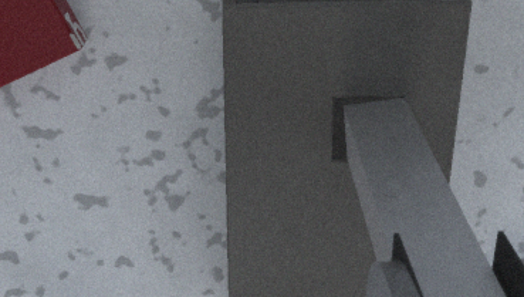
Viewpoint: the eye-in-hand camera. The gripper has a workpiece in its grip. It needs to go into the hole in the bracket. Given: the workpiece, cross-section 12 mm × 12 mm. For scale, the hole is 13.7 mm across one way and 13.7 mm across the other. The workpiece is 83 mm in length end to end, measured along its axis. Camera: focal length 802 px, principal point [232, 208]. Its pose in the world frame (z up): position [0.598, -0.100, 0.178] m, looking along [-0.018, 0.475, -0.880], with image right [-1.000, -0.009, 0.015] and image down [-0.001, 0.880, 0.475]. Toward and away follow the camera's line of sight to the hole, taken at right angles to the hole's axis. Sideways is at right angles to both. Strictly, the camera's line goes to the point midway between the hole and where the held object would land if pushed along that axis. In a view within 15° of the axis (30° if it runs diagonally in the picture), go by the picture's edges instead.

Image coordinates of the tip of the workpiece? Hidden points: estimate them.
[375, 129]

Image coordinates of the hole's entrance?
[366, 129]

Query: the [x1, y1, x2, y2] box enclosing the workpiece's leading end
[343, 97, 406, 159]

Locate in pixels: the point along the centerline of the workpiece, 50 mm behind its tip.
[429, 267]

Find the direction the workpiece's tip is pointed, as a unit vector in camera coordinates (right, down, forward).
[0.00, -0.49, 0.87]

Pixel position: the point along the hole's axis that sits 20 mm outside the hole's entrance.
[384, 172]

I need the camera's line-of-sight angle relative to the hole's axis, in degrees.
25°

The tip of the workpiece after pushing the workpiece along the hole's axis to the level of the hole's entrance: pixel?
[373, 125]

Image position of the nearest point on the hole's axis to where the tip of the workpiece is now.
[368, 133]

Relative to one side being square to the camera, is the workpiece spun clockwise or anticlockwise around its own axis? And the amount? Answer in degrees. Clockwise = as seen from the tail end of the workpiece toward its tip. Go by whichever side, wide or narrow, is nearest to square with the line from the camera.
Clockwise, 16°

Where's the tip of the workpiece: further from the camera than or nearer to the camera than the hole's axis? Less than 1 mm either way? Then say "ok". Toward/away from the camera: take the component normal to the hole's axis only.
ok

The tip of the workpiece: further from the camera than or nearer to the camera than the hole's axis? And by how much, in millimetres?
Nearer, 0.2 mm

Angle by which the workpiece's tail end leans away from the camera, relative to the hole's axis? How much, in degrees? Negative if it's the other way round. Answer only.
1

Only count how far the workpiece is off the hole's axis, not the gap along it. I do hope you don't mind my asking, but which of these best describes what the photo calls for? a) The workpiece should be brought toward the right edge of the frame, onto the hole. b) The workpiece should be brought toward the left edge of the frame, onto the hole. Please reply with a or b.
b

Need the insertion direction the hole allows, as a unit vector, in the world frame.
[0.00, 0.00, -1.00]

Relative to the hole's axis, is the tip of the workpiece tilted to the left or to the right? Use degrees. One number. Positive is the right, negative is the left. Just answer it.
1

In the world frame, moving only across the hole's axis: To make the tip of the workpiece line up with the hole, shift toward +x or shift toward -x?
+x

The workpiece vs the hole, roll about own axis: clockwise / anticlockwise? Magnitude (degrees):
Anticlockwise, 7°

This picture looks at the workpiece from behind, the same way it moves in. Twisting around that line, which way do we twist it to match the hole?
Clockwise.

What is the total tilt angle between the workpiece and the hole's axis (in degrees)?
1°
